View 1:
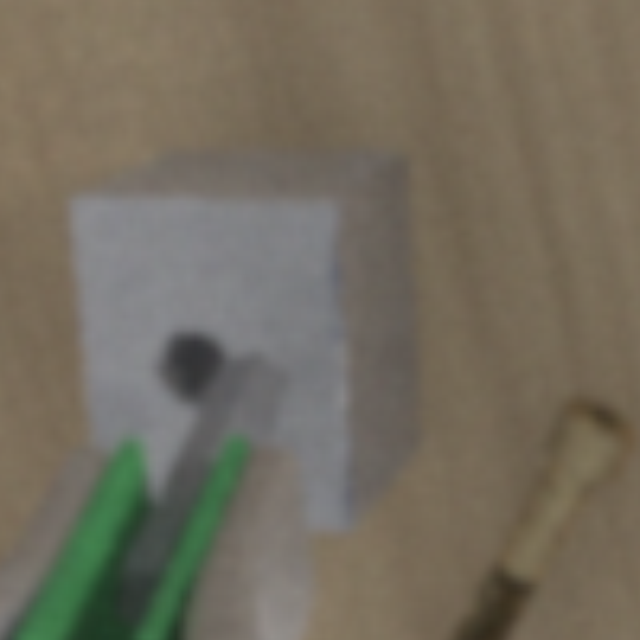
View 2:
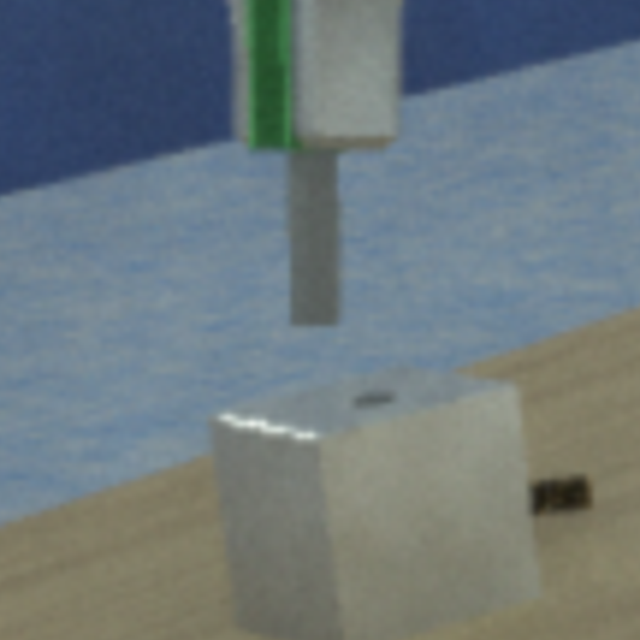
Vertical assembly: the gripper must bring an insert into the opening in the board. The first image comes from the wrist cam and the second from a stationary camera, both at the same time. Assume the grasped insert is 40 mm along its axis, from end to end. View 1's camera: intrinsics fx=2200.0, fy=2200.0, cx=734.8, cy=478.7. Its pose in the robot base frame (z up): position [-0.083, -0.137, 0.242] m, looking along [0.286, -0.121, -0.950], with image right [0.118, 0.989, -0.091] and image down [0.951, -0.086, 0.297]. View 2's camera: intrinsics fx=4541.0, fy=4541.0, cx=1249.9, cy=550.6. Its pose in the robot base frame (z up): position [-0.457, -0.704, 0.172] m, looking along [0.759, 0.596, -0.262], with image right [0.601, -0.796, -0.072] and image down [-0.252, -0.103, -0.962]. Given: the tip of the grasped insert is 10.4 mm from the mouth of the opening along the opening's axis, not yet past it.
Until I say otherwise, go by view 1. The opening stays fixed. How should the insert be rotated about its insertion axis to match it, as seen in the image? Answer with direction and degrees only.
clockwise 13 degrees
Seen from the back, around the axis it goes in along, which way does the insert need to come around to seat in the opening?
Clockwise
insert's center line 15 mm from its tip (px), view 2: [314, 219]
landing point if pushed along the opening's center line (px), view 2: [323, 395]
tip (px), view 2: [314, 324]
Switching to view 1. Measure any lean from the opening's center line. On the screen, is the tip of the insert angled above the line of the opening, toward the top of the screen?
Yes
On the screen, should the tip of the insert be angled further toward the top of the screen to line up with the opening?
No
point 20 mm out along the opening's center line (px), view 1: [125, 423]
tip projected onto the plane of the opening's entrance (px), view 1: [284, 357]
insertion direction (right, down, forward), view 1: [0.09, -0.30, 0.95]
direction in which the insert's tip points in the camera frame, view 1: [0.00, -0.48, 0.88]
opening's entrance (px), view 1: [195, 369]
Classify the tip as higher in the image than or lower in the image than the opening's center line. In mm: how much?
1.5 mm higher
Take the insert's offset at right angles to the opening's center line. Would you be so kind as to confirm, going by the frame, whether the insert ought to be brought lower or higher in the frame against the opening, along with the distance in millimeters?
Lower, 1.5 mm
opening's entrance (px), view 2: [369, 400]
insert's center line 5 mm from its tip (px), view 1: [242, 407]
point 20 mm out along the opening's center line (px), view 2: [352, 262]
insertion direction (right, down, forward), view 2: [0.07, 0.96, 0.26]
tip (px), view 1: [253, 384]
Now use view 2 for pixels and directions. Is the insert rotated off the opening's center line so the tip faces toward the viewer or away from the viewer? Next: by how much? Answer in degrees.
11° toward
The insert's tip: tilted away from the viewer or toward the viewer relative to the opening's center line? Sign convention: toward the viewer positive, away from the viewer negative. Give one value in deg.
11
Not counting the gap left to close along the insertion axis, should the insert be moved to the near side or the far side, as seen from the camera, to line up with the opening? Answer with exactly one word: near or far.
near
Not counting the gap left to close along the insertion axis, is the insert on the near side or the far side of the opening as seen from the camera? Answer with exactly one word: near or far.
far
